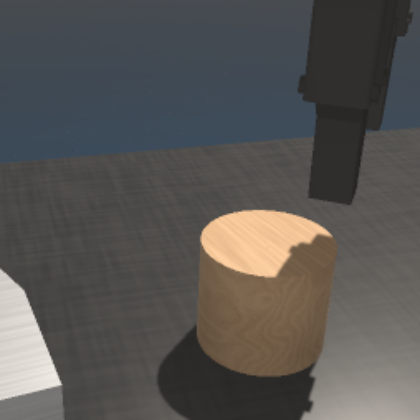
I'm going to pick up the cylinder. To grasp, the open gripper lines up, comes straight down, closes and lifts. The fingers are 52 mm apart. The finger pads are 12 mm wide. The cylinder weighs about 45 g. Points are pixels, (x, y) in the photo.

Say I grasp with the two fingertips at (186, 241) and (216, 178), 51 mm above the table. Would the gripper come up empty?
Yes
